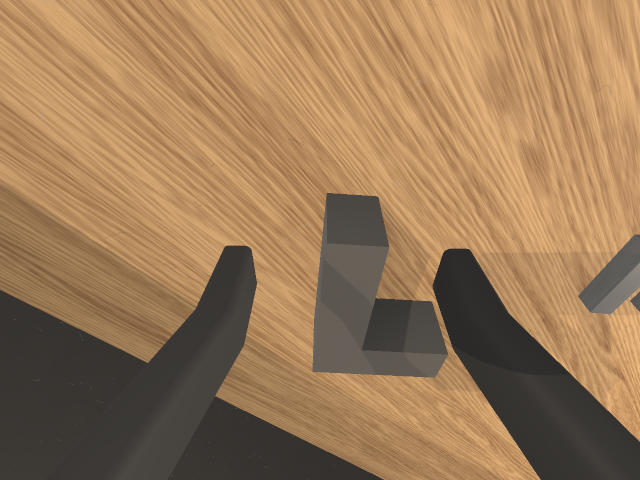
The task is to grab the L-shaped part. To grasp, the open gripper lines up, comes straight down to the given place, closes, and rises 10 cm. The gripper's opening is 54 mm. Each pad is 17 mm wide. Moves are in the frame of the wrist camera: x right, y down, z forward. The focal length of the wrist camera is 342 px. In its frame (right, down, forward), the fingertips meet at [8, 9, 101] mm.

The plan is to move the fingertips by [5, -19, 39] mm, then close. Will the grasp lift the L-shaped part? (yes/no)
yes
